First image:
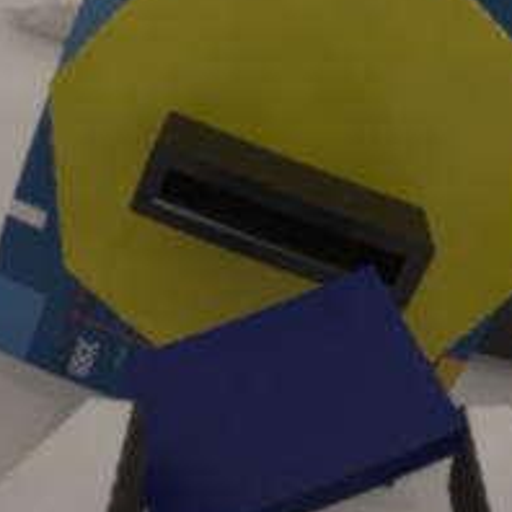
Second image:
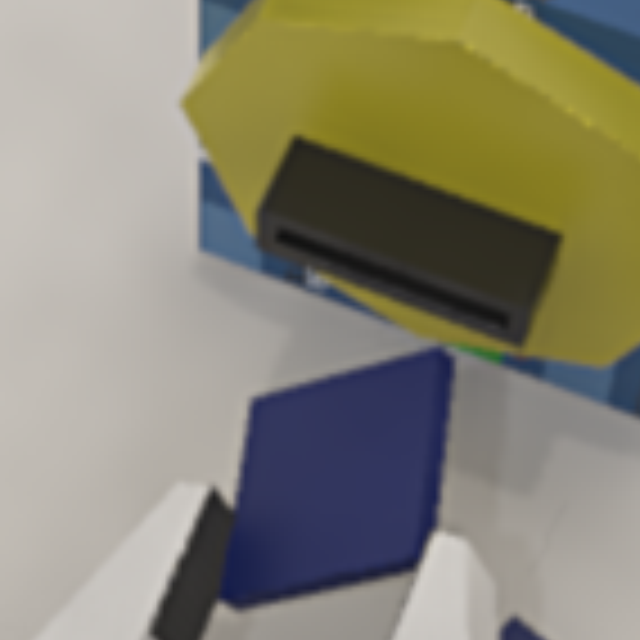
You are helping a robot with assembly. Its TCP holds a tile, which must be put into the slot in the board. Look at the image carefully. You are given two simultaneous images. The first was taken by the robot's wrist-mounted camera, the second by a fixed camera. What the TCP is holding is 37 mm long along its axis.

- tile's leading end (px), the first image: [252, 324]
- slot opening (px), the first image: [283, 232]
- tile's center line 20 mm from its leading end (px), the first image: [283, 412]
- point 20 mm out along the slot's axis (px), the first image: [279, 294]
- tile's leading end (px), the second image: [351, 377]
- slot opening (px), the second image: [389, 279]
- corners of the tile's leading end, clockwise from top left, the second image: [250, 396], [439, 344], [456, 357], [267, 408]
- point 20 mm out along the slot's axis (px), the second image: [343, 379]
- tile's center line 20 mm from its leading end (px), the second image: [336, 488]
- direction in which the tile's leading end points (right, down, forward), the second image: [0.13, -0.78, 0.62]
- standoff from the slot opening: 14.1 mm
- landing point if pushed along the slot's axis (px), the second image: [383, 307]
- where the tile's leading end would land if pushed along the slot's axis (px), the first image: [257, 279]
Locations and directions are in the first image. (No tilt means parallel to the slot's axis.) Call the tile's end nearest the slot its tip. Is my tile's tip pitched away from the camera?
No.
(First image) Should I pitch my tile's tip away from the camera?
Yes.
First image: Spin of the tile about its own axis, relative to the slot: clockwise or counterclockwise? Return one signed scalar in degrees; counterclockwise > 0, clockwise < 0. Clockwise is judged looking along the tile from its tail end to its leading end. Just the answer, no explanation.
+41
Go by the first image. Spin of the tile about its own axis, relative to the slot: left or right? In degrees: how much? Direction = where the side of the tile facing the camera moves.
41 degrees left
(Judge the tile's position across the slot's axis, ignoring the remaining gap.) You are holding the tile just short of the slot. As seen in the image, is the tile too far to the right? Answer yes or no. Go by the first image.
No
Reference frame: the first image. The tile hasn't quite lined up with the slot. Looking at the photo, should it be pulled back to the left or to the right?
It should be pulled back to the right.
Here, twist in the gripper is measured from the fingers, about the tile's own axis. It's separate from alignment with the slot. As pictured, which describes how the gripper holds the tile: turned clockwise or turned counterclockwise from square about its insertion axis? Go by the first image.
It's held turned counterclockwise from square.
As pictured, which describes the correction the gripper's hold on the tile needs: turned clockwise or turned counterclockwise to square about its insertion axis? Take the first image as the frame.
It needs to be turned clockwise.
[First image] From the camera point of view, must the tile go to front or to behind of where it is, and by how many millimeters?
To front, 9.1 mm
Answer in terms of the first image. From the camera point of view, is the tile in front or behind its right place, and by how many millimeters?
Behind, 9.1 mm
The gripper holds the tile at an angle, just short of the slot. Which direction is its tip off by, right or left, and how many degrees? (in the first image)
Left, 15 degrees
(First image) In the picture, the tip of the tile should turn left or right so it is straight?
right
